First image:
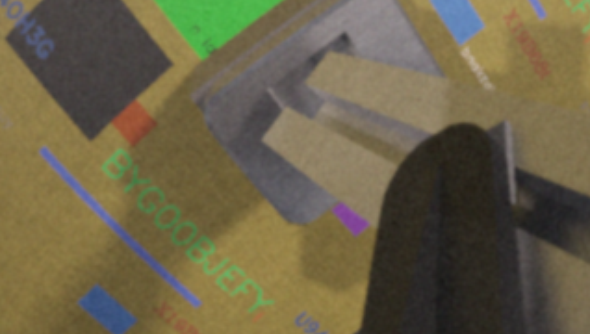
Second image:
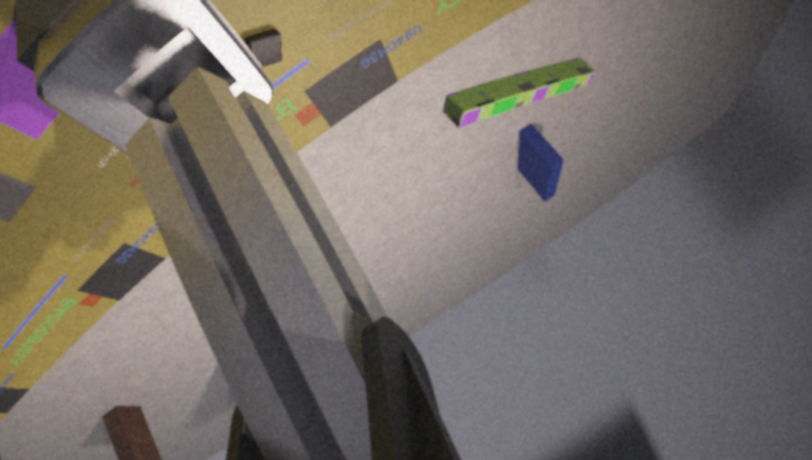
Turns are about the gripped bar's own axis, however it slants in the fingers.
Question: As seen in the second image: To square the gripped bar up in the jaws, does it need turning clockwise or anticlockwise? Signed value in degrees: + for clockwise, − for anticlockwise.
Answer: 0
